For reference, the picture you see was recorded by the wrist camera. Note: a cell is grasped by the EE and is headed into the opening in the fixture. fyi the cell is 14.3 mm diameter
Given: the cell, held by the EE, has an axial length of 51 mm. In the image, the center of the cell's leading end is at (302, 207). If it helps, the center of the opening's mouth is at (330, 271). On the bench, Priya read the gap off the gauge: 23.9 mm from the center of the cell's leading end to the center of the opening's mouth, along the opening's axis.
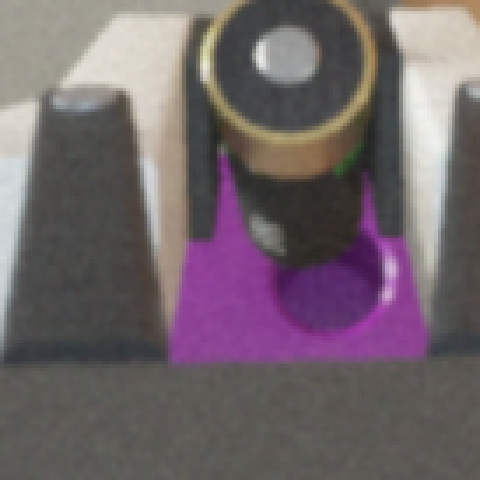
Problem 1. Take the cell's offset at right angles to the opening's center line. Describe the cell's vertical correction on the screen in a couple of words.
Move it down
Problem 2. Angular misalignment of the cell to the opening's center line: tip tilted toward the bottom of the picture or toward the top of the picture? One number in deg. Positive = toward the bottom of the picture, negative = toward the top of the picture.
0
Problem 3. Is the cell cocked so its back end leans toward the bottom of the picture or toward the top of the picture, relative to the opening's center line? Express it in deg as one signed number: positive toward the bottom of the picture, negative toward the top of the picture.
0
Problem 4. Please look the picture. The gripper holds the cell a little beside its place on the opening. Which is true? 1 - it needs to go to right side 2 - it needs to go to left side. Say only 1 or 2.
1
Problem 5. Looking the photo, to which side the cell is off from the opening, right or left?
Left
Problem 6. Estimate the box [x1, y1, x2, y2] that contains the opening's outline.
[274, 215, 387, 330]
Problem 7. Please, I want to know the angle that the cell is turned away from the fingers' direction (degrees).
36°
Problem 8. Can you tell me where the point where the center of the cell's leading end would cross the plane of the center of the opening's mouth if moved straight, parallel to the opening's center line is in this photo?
(304, 253)
